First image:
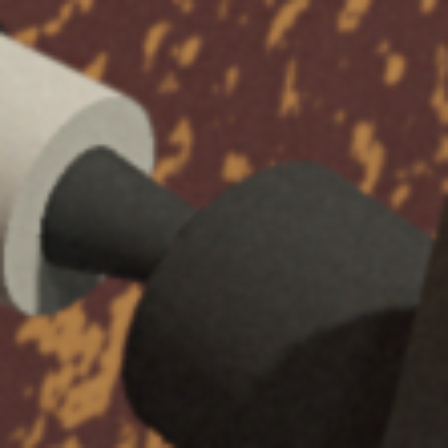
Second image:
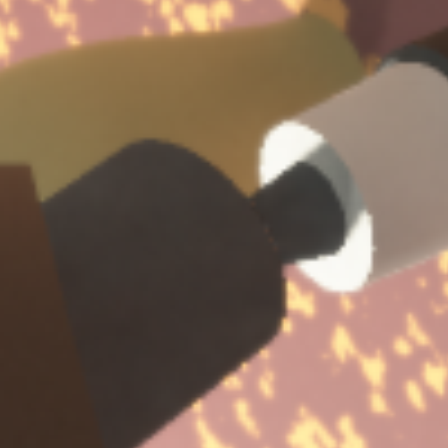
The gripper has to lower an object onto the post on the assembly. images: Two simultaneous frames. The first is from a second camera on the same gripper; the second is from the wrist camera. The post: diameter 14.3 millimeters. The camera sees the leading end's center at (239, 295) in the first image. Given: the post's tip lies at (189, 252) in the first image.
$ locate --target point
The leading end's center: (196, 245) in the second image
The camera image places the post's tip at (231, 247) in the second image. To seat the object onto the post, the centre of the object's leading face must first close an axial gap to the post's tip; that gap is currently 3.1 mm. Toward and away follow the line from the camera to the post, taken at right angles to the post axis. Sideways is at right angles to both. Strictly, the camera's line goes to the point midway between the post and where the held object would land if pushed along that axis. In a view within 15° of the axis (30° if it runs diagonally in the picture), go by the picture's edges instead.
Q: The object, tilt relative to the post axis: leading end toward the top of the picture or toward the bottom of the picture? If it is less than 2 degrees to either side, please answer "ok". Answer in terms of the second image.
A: up

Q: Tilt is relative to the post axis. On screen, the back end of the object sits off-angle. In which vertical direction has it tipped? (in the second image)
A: Down

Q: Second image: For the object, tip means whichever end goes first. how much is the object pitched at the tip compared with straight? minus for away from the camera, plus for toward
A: -7.7°

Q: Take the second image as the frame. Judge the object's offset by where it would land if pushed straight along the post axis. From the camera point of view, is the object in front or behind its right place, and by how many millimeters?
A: In front, 1.4 mm

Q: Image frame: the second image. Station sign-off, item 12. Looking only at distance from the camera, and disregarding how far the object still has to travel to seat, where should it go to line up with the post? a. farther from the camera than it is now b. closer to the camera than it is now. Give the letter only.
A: a

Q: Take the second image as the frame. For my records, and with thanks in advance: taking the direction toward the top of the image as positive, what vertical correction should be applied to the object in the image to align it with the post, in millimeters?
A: -1.1 mm

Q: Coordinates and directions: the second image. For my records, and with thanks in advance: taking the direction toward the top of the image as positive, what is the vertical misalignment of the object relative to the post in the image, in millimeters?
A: +1.1 mm

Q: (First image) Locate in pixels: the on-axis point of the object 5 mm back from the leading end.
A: (302, 341)

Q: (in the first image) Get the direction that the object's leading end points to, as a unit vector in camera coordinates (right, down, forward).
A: [-0.75, -0.39, 0.54]

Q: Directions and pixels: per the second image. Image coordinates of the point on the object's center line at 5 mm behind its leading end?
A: (145, 282)

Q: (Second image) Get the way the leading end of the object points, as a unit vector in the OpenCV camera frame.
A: [0.75, -0.39, 0.54]

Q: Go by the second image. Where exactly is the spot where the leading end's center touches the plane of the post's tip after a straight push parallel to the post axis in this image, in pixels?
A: (233, 228)

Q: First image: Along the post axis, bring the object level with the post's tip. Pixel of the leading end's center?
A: (192, 275)

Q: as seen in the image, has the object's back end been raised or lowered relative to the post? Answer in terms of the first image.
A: it's been lowered.

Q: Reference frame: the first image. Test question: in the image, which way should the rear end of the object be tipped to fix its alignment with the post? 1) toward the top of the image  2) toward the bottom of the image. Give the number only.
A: 1
